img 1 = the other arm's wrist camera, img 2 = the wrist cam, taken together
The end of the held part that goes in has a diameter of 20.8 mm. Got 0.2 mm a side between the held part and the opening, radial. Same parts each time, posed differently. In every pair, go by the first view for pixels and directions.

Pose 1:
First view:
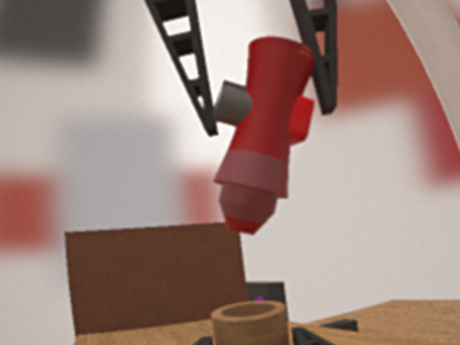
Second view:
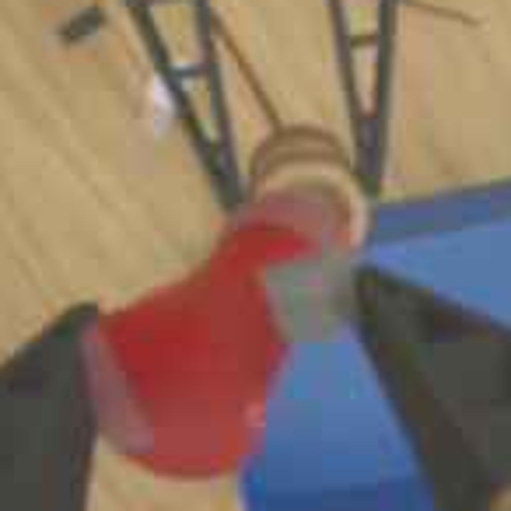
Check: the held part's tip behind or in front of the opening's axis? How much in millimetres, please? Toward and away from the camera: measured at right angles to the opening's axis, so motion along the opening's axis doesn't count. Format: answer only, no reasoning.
5.4 mm in front

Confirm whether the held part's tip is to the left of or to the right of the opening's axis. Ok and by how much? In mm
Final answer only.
0.5 mm right

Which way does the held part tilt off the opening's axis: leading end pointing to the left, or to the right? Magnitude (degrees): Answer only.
19° left
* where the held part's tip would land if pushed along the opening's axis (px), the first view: (249, 312)

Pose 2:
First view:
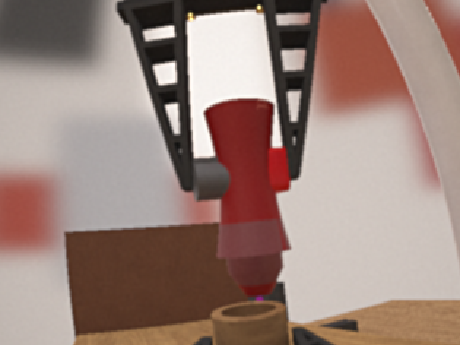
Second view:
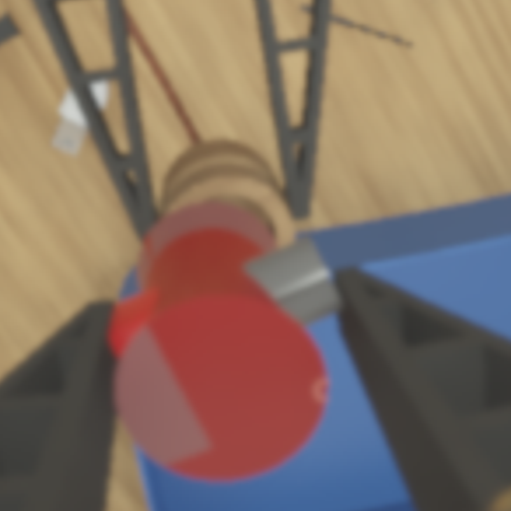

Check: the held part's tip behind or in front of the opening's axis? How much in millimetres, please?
0.4 mm in front

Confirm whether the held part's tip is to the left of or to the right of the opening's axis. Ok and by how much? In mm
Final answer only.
4.6 mm right

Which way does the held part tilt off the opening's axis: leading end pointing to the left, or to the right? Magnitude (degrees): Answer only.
0°
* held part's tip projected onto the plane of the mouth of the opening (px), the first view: (260, 308)

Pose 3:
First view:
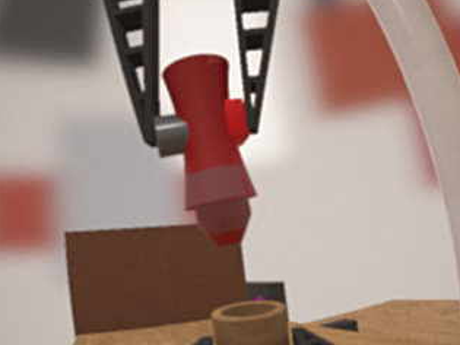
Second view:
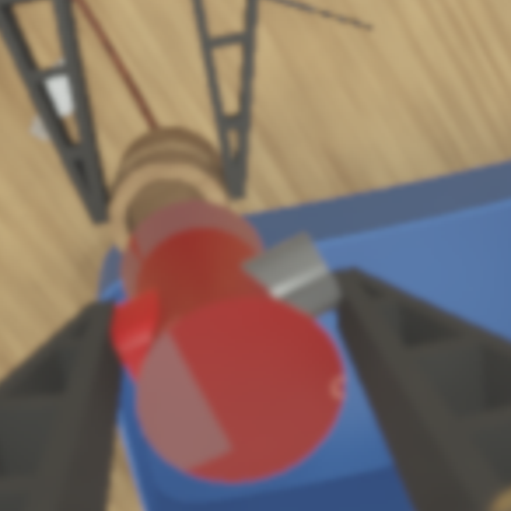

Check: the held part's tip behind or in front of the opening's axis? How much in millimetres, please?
0.4 mm in front

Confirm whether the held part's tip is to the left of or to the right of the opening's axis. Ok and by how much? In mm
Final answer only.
4.0 mm left

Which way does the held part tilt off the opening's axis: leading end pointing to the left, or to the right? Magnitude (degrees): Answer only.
6° right
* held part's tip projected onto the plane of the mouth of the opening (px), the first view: (237, 311)
